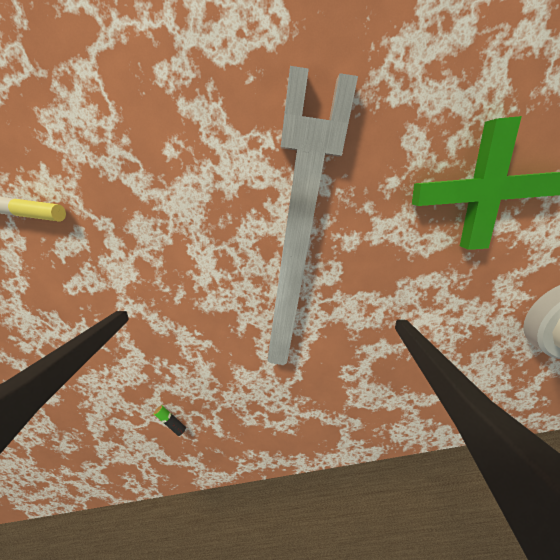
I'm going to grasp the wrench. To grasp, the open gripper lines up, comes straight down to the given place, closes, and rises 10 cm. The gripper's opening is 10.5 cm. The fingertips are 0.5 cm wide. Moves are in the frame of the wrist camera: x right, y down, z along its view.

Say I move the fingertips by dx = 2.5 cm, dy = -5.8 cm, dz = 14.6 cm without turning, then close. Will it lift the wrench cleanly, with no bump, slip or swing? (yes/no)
yes
